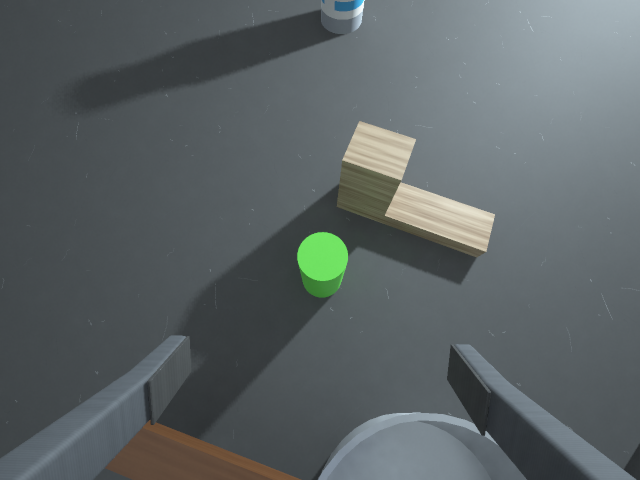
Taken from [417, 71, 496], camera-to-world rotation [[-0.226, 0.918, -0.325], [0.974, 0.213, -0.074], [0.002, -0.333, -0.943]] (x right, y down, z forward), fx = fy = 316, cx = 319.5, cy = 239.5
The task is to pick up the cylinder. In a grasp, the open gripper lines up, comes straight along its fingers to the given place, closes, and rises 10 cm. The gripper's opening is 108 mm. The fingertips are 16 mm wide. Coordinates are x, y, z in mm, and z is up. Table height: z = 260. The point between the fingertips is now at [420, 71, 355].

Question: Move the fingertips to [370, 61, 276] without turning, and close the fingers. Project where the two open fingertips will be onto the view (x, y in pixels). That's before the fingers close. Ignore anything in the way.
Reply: [245, 278] and [397, 282]

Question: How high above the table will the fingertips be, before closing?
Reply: 16 mm

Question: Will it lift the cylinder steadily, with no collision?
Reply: Yes.

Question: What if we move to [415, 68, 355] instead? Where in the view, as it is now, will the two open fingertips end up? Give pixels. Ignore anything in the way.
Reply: [187, 340] and [441, 348]

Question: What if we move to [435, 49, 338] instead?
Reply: [148, 377] and [383, 385]

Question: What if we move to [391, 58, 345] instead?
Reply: [194, 286] and [419, 293]
